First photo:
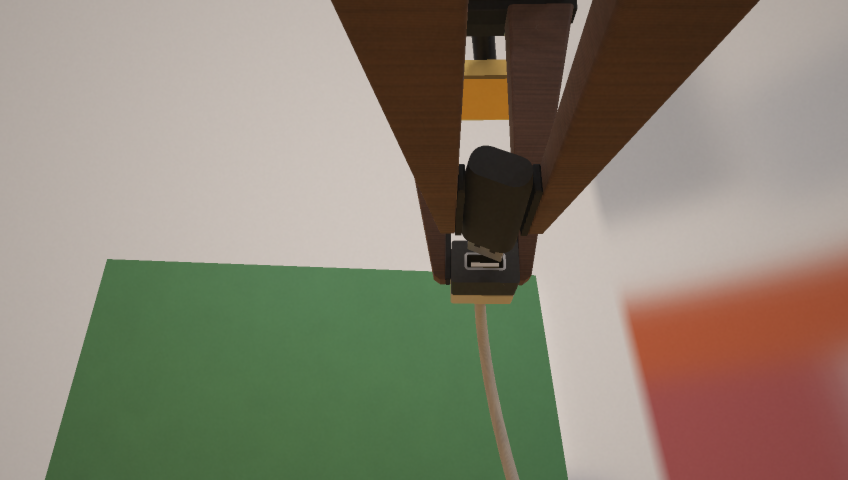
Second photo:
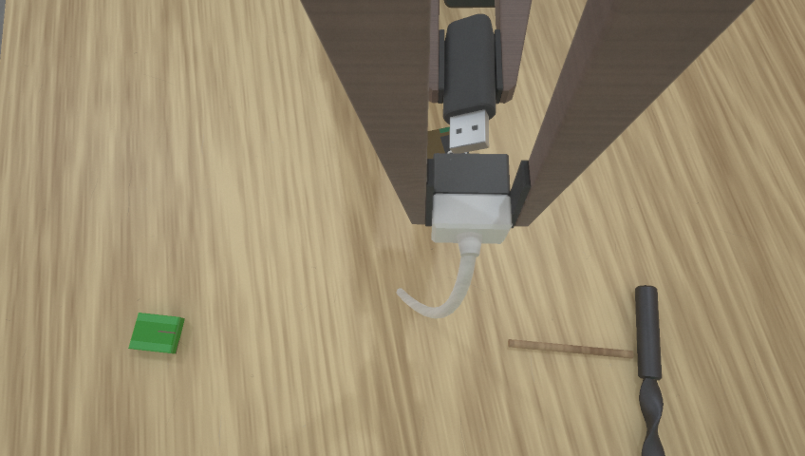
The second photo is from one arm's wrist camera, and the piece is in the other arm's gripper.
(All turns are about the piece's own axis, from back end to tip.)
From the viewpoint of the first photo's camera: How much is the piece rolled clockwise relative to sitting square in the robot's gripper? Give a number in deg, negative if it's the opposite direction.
24
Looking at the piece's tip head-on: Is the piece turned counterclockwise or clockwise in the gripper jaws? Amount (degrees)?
Counterclockwise, 24°
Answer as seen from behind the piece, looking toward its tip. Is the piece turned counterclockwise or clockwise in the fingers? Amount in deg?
Clockwise, 24°
